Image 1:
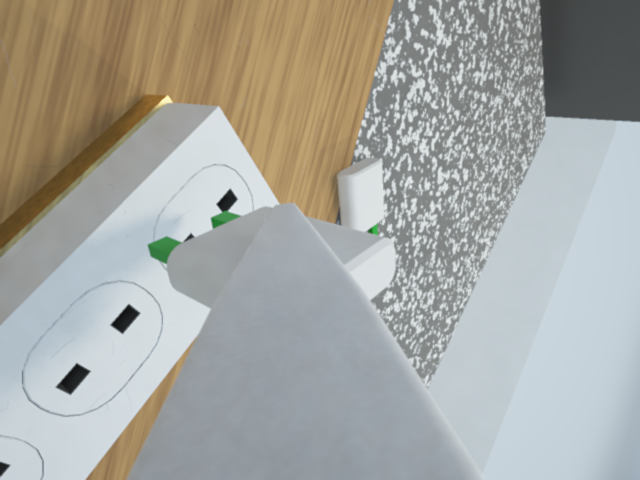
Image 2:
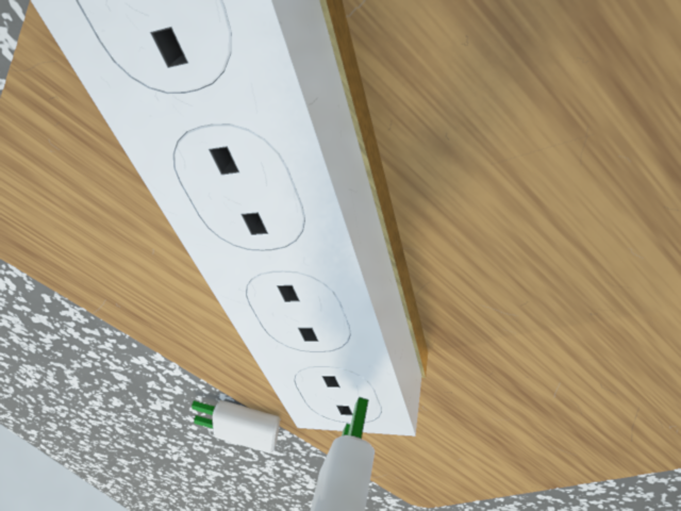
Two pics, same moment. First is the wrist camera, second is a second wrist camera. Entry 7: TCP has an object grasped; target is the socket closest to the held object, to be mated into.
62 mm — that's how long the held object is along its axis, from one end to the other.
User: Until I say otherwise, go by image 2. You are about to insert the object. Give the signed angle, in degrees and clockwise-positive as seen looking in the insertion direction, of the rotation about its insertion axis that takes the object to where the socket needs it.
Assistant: -27.3°
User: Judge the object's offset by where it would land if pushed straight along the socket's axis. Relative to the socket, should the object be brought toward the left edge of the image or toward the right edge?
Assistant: It should be brought toward the left edge.
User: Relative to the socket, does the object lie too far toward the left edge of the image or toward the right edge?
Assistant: It lies too far toward the right edge.
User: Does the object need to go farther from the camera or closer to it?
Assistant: Farther from the camera, by 15.5 mm.
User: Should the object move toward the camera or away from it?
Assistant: away
